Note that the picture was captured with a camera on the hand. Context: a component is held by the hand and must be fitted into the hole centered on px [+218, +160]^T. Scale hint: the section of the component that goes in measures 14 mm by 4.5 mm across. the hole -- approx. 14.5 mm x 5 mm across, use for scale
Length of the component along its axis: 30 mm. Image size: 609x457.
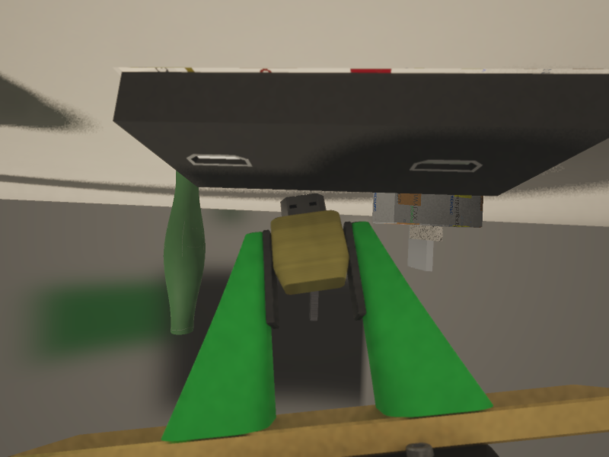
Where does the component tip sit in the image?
(301, 199)

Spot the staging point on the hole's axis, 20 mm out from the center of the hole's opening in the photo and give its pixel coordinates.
(210, 235)

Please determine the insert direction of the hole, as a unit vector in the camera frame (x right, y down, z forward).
[0.05, -0.98, 0.18]

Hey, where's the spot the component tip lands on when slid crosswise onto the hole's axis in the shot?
(216, 174)

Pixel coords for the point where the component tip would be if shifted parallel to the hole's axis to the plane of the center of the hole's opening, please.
(302, 187)

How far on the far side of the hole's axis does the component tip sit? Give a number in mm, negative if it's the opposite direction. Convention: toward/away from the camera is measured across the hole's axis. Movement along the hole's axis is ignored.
+15

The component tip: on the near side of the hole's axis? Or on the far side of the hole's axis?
Far side

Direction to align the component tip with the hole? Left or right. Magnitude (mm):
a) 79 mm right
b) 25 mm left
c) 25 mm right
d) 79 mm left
b

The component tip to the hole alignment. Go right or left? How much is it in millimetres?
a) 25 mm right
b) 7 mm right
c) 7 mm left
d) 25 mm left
d

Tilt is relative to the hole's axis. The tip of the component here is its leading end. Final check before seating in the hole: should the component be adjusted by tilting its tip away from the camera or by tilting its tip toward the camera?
It should be adjusted by tilting its tip 25° toward the camera.

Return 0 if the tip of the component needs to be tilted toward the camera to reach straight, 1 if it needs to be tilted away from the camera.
0
